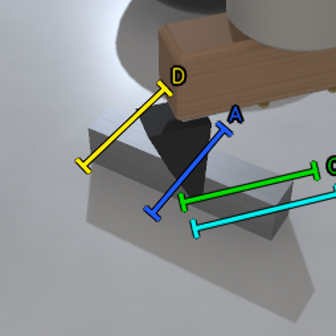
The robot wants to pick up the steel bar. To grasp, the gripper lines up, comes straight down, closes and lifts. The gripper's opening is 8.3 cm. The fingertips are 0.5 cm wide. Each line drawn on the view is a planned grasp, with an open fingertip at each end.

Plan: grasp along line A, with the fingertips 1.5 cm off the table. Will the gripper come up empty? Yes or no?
No
